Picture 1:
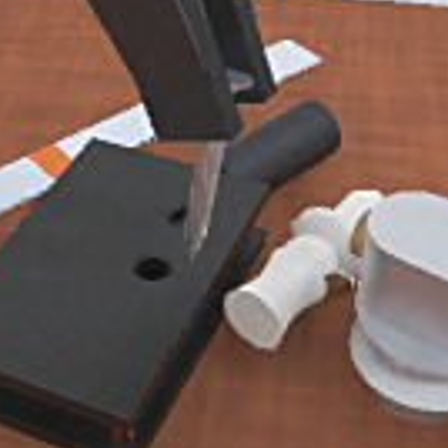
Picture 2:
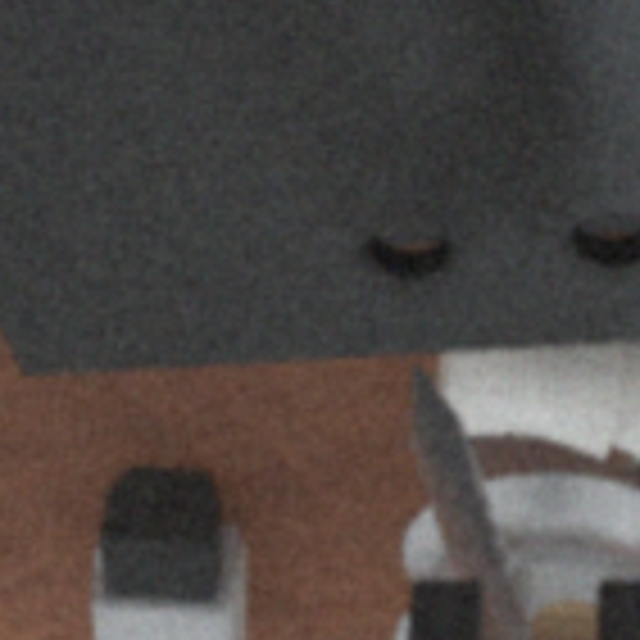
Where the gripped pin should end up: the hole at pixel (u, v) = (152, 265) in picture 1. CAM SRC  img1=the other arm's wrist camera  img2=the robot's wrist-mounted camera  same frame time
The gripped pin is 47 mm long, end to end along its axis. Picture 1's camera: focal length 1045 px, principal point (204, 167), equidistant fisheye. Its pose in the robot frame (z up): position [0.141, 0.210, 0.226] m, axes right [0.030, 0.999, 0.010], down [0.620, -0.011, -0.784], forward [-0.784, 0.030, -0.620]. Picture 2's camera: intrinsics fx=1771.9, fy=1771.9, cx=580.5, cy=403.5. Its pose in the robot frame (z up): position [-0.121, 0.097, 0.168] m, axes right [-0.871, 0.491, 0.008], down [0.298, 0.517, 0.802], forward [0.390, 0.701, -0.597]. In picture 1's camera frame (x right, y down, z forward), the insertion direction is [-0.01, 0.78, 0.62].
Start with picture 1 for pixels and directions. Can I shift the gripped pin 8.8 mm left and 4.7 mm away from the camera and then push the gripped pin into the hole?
Not yet. Swing the gripped pin's back end 10° left and 14° towards the camera, pivoting on its tip. Then make that move, and push it straight in.
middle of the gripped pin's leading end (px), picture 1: (189, 261)
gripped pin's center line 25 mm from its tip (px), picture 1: (207, 166)
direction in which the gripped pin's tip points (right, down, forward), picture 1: [-0.17, 0.90, 0.40]
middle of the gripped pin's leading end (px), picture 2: (416, 366)
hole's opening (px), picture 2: (408, 261)
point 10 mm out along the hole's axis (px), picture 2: (403, 340)
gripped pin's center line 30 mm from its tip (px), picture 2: (496, 616)
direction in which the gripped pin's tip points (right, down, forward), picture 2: [-0.30, -0.79, 0.54]
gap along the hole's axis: 5.5 mm
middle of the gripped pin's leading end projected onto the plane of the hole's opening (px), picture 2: (418, 325)
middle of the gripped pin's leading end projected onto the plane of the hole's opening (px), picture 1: (189, 278)
